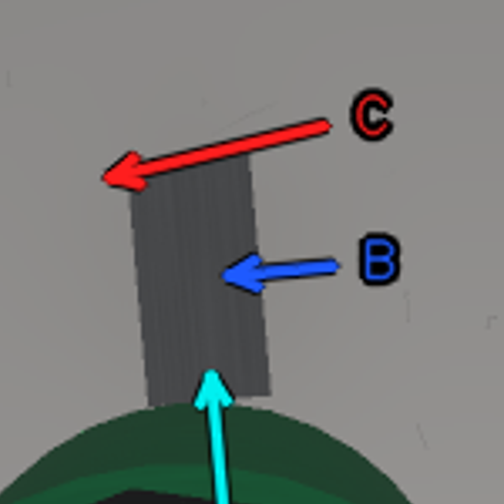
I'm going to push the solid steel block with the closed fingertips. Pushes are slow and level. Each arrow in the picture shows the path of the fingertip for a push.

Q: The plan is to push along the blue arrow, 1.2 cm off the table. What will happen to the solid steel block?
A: It slides along with almost no turn.
